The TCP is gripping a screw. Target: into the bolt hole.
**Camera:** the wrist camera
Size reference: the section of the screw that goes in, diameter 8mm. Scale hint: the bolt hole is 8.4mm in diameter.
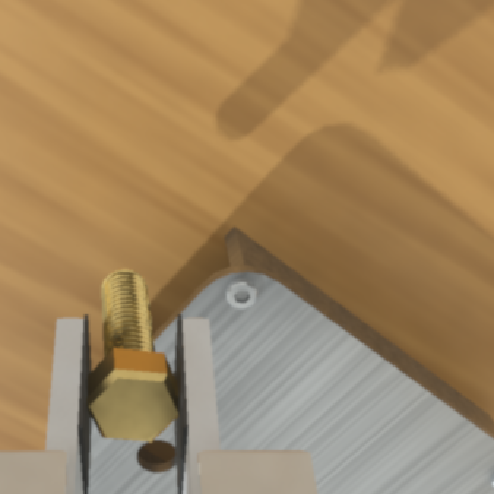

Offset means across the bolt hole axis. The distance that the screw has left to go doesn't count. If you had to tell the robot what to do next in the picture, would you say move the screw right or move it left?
I'd say move it right.
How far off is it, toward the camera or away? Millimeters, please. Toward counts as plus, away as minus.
+40 mm
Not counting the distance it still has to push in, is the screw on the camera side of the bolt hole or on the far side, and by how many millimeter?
On the camera side, 40 mm.
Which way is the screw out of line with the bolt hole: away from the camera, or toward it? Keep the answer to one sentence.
It is out of line toward the camera.
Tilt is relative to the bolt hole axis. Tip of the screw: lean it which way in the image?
Right
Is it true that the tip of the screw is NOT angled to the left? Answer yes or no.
no
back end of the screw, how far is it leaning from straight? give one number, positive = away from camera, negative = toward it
+2°
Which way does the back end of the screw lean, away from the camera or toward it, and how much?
Away from the camera, 2 degrees.
